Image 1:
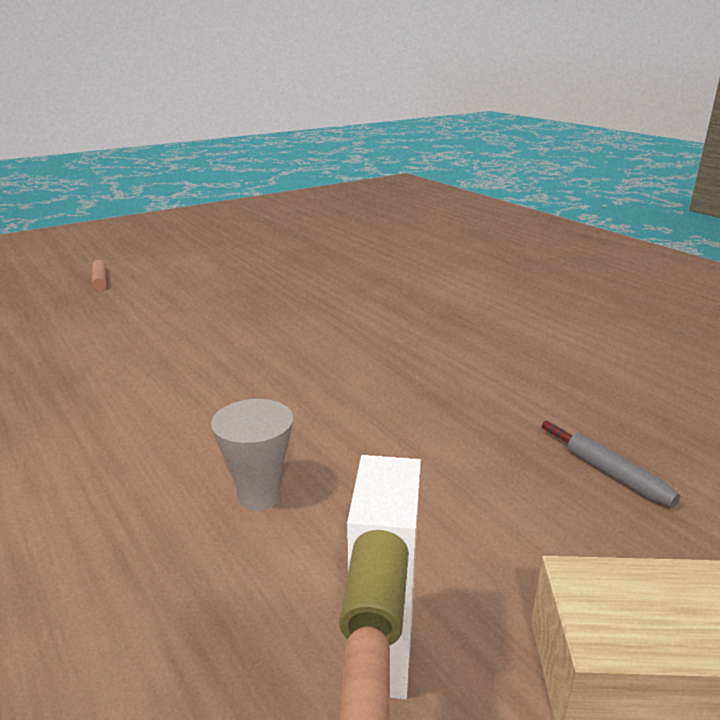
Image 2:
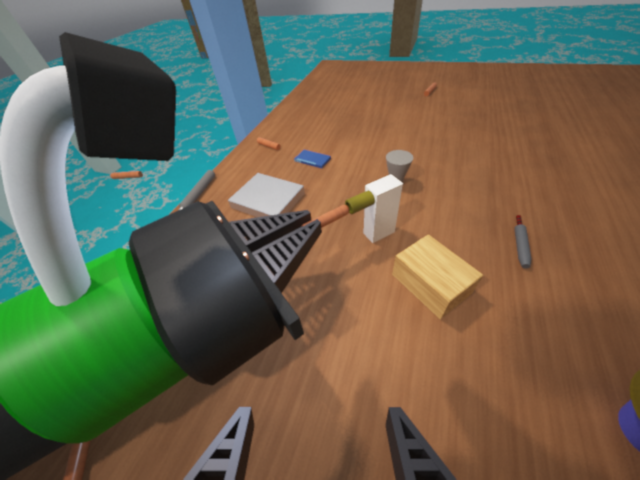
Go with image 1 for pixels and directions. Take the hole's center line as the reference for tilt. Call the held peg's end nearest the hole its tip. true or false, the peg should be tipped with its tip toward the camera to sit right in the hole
true

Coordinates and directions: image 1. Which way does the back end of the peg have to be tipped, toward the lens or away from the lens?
Away from the lens

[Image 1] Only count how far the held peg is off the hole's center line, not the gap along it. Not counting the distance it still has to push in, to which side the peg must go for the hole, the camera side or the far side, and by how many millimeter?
To the camera side, 1 mm.

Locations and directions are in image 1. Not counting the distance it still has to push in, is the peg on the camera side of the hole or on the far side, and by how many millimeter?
On the far side, 1 mm.

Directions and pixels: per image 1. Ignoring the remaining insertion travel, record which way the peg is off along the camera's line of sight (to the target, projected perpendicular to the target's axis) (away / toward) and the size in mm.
Away, 1 mm

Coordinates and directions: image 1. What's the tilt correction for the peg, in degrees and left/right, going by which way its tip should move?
4° right

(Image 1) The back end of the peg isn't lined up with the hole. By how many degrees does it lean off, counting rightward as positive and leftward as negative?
+4°
